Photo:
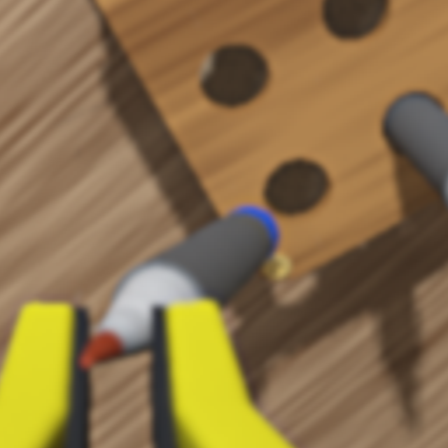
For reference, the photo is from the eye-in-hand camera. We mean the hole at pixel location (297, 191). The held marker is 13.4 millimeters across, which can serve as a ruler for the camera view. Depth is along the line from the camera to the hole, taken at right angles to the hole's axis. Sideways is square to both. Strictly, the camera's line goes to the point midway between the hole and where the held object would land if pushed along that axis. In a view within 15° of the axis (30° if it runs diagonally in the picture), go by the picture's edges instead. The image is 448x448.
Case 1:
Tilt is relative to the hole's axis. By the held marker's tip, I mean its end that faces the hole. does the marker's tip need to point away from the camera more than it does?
no
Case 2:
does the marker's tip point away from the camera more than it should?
yes
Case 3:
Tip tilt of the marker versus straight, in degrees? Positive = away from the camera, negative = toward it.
+21°
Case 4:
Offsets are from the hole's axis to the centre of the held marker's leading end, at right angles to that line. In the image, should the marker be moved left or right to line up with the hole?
Right
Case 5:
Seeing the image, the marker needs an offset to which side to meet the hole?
The right
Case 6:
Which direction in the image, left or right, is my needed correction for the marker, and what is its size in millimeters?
Right, 14 mm
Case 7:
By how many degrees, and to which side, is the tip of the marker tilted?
9° to the right
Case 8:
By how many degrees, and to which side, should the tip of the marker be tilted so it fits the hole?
9° to the left
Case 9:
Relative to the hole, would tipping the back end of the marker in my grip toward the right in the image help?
Yes
